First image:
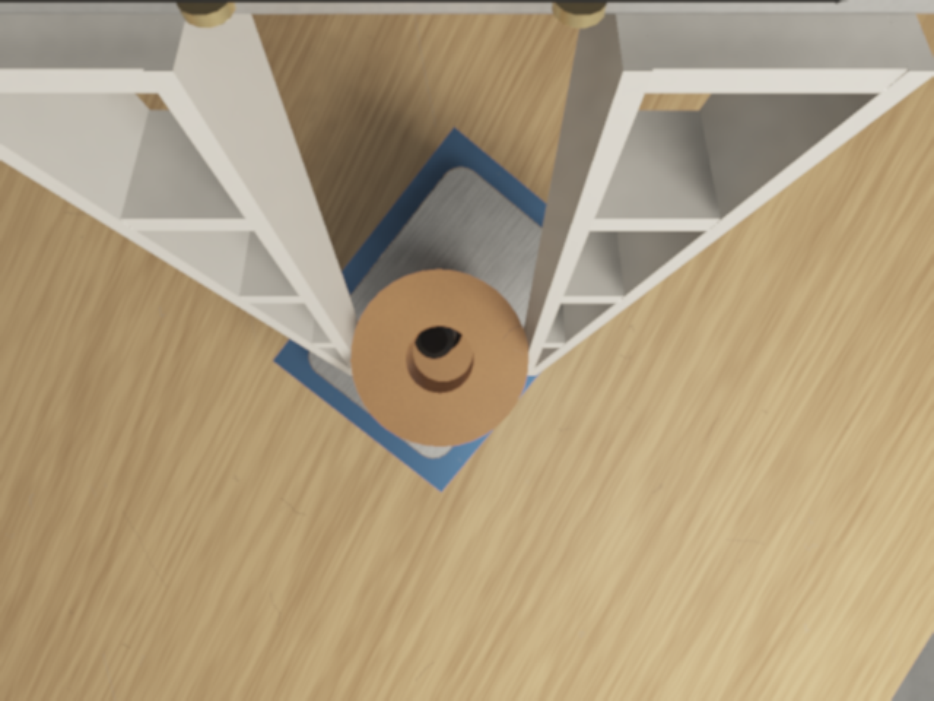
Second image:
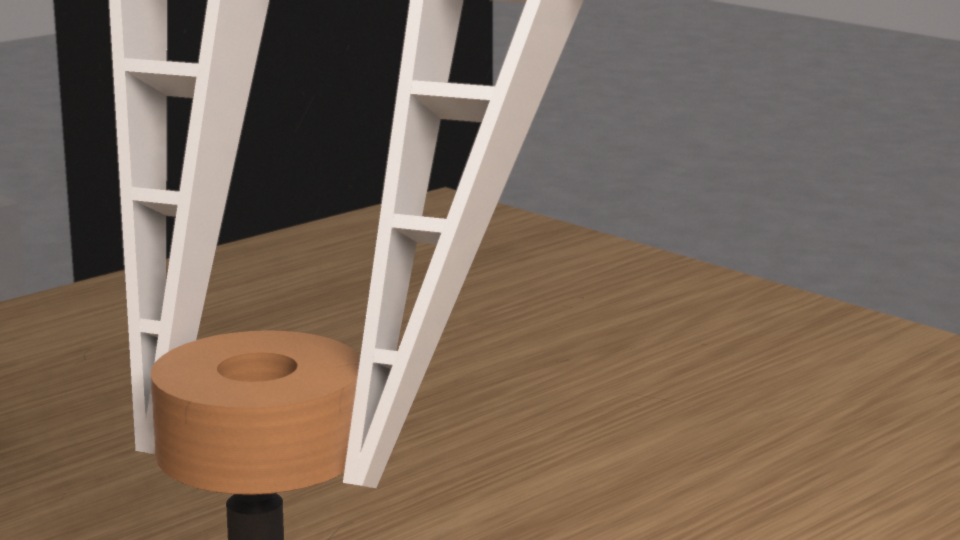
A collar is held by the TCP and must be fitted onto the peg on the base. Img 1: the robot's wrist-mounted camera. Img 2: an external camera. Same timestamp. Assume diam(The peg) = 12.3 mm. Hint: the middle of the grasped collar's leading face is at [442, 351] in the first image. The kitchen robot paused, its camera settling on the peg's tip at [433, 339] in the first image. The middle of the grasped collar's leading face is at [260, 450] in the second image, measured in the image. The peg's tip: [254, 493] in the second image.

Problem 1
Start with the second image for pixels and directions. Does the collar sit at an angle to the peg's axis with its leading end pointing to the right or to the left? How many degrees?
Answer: 0°
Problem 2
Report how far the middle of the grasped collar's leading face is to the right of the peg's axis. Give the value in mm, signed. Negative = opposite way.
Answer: 1.8
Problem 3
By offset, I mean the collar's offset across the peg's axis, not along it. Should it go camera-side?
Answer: No.
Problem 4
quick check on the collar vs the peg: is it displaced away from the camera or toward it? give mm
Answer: toward the camera, 3.5 mm
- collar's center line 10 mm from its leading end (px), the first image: [441, 355]
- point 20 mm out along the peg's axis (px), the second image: [250, 408]
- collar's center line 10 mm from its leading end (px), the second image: [258, 407]
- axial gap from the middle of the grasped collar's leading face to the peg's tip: 11.7 mm
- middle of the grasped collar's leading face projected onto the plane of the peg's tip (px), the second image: [262, 500]
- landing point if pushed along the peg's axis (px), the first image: [444, 347]
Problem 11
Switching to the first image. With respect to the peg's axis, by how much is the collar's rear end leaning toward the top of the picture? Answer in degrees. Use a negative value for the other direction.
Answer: 0
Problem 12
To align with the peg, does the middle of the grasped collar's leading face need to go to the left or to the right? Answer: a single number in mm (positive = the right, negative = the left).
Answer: -3.2
